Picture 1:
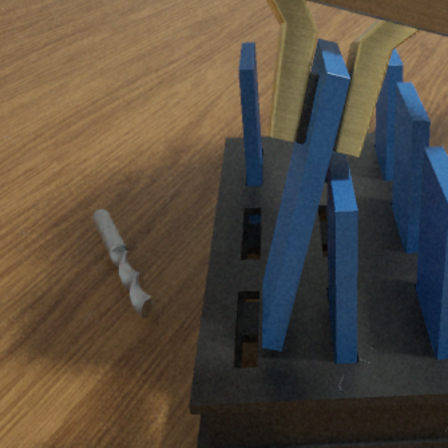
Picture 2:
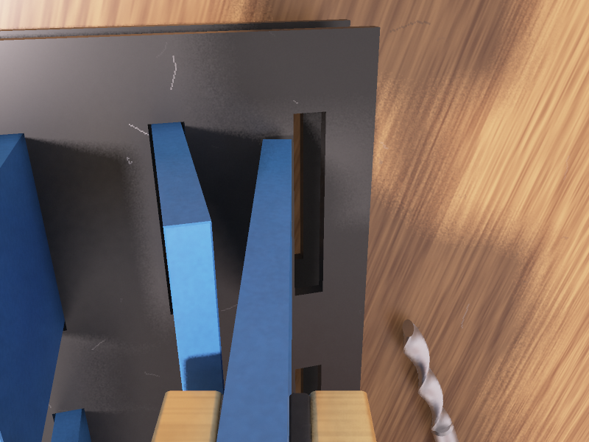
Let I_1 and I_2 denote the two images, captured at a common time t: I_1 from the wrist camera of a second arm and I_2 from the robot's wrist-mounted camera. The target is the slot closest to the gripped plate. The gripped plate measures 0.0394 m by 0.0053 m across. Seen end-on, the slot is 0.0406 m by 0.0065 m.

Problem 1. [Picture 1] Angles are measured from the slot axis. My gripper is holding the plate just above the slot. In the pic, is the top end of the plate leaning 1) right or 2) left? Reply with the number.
1
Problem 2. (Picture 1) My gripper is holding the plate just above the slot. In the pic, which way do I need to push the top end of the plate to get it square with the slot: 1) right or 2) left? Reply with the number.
2
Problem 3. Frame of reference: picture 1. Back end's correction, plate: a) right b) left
b
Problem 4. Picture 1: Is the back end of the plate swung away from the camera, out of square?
Yes
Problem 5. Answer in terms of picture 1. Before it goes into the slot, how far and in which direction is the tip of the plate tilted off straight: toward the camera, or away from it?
2.2° toward the camera
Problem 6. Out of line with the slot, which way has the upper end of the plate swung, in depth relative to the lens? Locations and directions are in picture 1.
Away from the lens
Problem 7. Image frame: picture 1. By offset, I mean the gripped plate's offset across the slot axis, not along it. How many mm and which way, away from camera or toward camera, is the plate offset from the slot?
3 mm away from the camera.
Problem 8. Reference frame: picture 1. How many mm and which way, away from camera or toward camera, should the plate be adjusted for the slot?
3 mm toward the camera.
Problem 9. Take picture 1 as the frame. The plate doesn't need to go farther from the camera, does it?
No, it doesn't.
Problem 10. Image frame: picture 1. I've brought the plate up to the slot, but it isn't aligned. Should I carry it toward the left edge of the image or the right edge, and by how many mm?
The left edge, 7 mm
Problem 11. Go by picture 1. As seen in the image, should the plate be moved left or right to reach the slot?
Left
